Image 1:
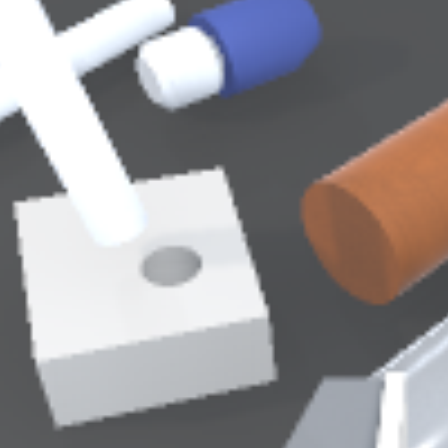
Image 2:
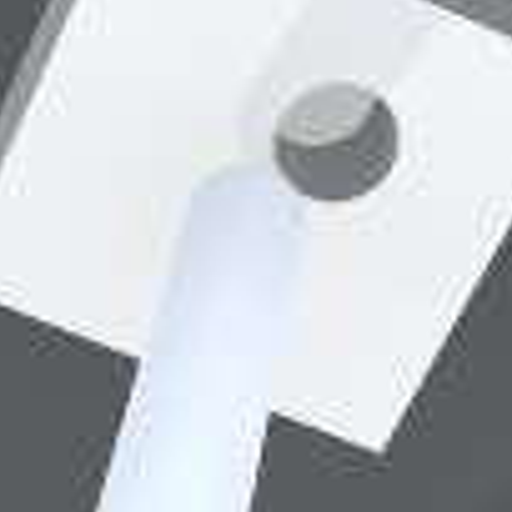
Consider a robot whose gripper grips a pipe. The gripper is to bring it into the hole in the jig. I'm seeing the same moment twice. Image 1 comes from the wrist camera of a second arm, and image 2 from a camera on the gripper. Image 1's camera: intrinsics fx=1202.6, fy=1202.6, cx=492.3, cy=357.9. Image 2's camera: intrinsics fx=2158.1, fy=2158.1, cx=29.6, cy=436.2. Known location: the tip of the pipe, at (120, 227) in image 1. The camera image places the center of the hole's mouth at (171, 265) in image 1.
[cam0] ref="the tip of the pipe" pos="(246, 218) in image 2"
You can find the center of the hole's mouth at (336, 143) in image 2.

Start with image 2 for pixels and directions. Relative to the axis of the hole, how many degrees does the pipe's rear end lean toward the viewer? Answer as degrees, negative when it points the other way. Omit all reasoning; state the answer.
-5
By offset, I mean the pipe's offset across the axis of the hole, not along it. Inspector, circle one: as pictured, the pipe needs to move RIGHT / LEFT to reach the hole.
Right
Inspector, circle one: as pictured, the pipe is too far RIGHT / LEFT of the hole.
Left
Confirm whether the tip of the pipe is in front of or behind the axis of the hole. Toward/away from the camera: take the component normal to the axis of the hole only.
behind
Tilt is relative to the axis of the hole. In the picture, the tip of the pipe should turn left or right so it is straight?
left
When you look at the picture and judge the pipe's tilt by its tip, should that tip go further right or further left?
The tip should go further left.
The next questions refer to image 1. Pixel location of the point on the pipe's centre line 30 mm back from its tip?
(32, 61)
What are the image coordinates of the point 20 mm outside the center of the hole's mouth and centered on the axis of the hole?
(152, 165)
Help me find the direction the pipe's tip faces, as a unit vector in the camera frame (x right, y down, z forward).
[0.20, 0.70, 0.69]
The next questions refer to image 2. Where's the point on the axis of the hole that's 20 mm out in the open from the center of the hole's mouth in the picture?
(372, 245)
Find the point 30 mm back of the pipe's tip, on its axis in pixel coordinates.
(186, 459)
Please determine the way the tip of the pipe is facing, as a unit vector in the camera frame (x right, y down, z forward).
[0.20, -0.58, 0.79]
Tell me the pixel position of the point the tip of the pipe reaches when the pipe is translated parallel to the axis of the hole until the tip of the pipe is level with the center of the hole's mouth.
(240, 191)
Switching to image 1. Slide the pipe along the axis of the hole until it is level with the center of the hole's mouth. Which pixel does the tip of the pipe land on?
(126, 253)
